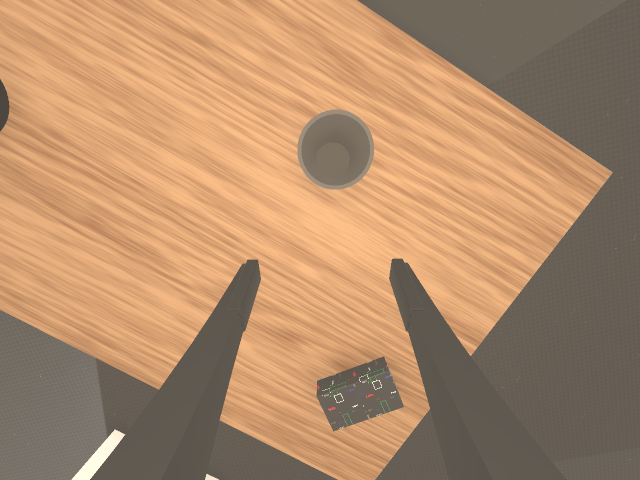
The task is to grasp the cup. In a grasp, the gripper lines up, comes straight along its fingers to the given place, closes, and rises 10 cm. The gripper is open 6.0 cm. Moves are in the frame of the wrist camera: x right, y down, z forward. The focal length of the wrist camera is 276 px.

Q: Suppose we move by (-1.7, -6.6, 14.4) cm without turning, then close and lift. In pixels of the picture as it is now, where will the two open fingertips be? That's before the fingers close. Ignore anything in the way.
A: (273, 186) and (335, 185)

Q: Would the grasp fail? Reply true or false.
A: true

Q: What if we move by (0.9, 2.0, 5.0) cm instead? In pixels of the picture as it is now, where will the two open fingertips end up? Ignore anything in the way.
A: (291, 292) and (384, 292)

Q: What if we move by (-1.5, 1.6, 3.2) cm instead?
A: (246, 291) and (350, 290)

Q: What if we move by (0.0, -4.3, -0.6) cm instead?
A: (256, 173) and (393, 172)

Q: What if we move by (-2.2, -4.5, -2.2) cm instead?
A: (190, 158) and (348, 156)
